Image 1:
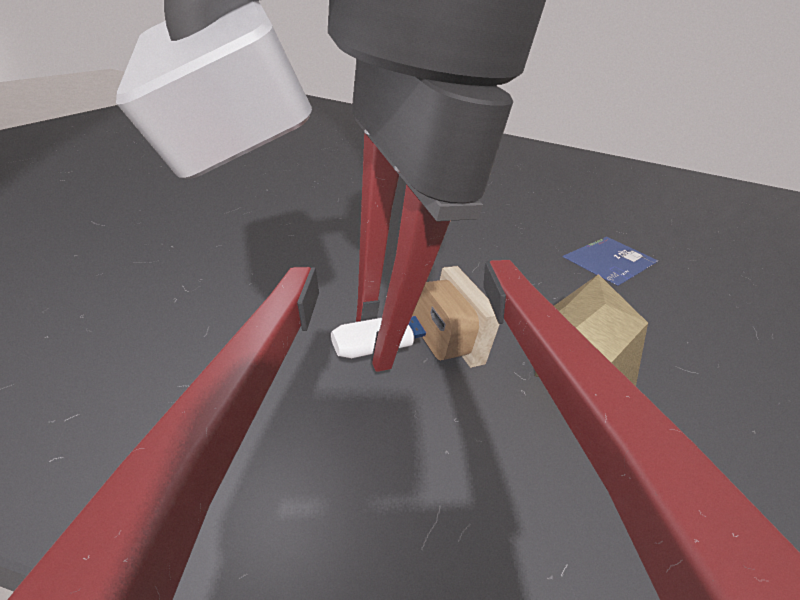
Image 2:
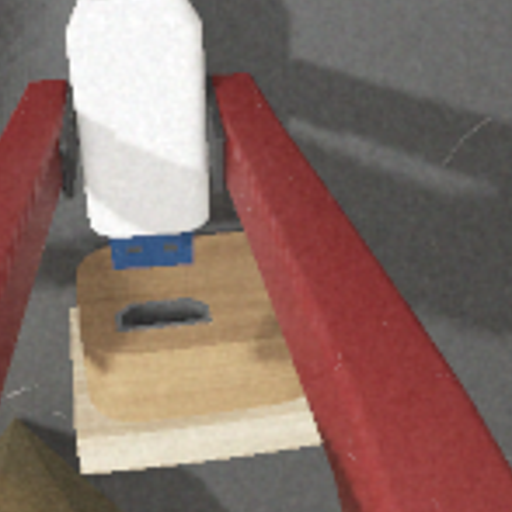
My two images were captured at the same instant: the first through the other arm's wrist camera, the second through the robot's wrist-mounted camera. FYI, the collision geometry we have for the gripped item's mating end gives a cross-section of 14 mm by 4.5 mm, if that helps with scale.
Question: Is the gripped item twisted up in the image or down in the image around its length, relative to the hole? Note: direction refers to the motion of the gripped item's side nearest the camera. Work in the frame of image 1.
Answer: Down

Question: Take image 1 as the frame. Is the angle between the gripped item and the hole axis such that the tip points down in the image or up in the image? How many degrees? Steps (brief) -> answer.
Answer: Tip at (420, 326)
30 mm back along its center line: (370, 336)
If it were straight, that would be at (370, 335)
The difference has a component of 0.9 px down in the image
At about 1.88 px/mm, that's 0.9 / 1.88 = 0.5 mm
Its rear end leans asin(0.5 / 30) = 1° that way, so its tip points up in the image
So: Up, 1°

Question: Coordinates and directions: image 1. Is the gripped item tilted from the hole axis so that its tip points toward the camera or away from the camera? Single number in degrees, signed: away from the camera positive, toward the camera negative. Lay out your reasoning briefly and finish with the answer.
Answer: Tip at (420, 326)
30 mm back along its center line: (370, 336)
If it were straight, that would be at (370, 335)
The difference has a component of 0.3 px toward the camera
At about 0.59 px/mm, that's 0.3 / 0.59 = 0.5 mm
Its rear end leans asin(0.5 / 30) = 1° that way, so its tip points away from the camera
So: 1

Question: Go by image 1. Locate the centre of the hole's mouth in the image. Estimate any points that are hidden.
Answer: (437, 320)

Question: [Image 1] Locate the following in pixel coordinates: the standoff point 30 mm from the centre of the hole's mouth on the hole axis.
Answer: (389, 328)

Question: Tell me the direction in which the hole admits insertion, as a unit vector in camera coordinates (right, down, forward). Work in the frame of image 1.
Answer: [0.91, -0.13, 0.40]

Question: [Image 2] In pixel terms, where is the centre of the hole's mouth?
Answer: (162, 313)

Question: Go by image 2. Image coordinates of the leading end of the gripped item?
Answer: (153, 260)

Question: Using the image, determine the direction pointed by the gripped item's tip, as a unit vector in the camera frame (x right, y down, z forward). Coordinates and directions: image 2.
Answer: [0.08, 0.87, 0.48]

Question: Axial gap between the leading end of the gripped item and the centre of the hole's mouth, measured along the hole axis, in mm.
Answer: 11.0 mm

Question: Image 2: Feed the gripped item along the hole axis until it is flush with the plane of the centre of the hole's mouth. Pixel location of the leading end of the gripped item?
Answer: (156, 306)

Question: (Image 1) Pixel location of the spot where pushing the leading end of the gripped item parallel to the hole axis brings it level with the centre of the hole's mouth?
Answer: (437, 323)
